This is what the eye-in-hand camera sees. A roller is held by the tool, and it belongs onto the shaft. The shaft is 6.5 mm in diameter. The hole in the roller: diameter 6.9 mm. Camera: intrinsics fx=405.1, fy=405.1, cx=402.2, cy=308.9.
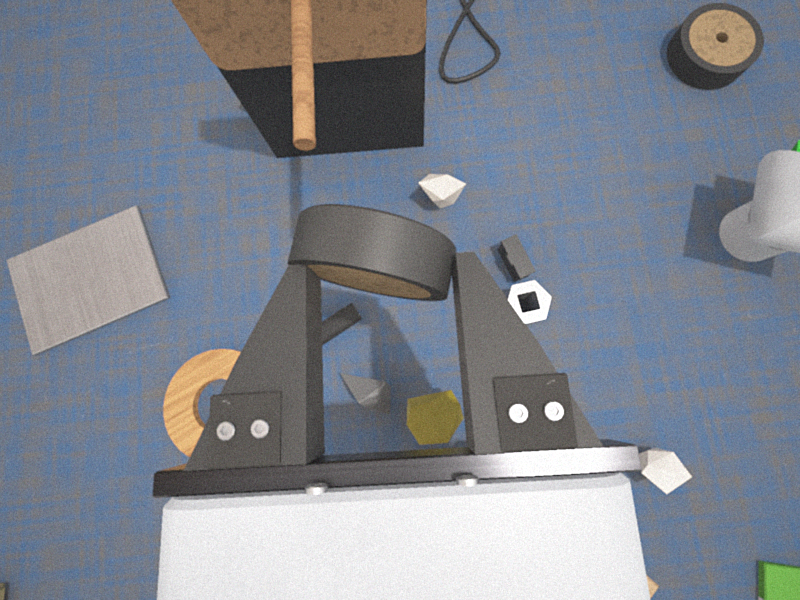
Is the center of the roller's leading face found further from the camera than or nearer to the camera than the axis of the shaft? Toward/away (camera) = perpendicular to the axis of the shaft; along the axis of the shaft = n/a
nearer
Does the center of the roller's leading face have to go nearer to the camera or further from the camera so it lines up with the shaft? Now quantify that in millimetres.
further, 6 mm
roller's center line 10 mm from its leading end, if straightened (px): (380, 268)
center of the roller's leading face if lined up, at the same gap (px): (307, 242)
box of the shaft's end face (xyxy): [293, 138, 315, 150]
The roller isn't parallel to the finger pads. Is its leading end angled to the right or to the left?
right
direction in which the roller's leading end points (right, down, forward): [0.20, -0.98, 0.09]
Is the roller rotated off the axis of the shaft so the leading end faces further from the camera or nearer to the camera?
nearer
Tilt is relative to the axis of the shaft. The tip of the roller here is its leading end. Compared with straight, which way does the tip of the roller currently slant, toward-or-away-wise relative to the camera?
Toward the camera
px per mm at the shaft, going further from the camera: 1.9
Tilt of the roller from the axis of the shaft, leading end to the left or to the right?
right
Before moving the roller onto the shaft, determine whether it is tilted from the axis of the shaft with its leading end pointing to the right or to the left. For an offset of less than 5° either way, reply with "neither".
right
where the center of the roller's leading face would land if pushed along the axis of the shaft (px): (373, 134)
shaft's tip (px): (304, 144)
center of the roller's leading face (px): (378, 234)
